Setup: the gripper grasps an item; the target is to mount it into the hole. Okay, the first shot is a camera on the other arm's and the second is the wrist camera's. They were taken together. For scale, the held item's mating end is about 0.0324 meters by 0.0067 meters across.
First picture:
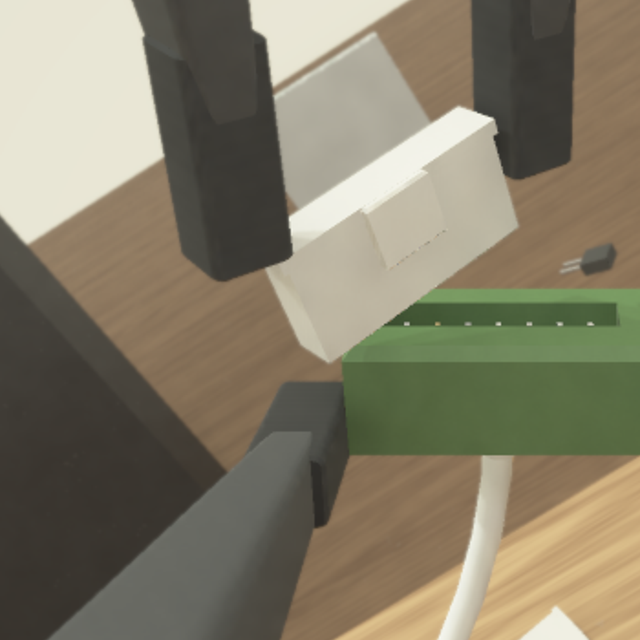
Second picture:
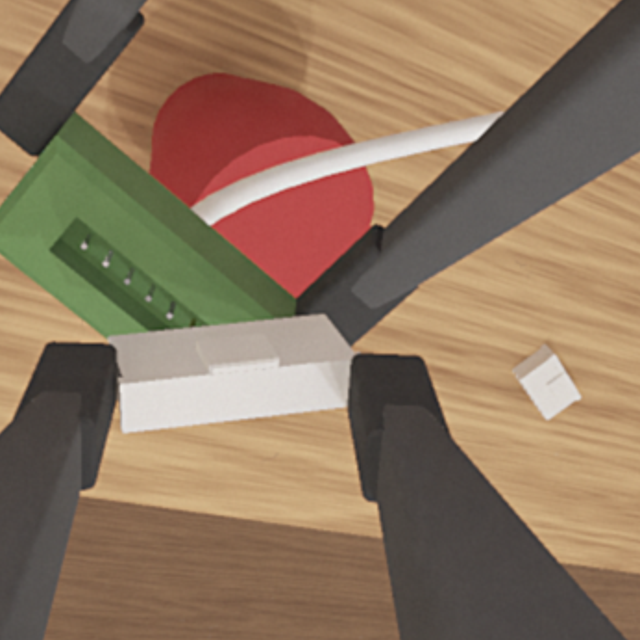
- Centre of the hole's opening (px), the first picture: (498, 314)
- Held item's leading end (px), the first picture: (413, 286)
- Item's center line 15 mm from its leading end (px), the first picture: (377, 189)
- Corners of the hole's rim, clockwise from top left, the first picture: (381, 303), (616, 303), (620, 326), (375, 326)
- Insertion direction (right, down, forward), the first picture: [0.00, 0.86, 0.51]
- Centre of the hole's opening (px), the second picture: (147, 302)
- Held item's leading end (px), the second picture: (217, 345)
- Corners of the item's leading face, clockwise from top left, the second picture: (108, 335), (323, 313), (322, 354), (110, 377)
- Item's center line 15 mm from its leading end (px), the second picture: (242, 390)
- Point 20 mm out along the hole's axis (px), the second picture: (127, 359)
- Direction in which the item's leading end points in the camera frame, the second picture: [-0.21, -0.45, 0.87]
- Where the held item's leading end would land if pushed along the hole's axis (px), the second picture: (221, 328)
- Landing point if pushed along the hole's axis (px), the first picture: (415, 329)
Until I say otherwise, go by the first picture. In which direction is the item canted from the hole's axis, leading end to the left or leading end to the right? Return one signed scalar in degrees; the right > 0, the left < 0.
+14
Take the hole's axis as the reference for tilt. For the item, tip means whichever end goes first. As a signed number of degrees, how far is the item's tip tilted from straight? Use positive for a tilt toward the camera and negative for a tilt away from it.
-11°
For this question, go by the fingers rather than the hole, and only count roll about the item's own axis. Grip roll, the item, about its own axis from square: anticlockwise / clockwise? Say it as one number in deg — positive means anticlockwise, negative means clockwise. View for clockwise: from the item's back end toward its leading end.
+2
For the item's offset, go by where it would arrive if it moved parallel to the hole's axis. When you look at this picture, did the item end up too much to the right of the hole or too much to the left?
left
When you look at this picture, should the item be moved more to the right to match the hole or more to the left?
right
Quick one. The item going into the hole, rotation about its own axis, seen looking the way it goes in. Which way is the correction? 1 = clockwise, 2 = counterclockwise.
1
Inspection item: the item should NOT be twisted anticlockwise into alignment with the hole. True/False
True
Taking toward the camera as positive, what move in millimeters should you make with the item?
-4 mm
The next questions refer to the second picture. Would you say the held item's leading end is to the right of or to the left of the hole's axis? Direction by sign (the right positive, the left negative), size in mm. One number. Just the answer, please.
+12
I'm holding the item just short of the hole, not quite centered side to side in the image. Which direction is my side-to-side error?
Rightward.
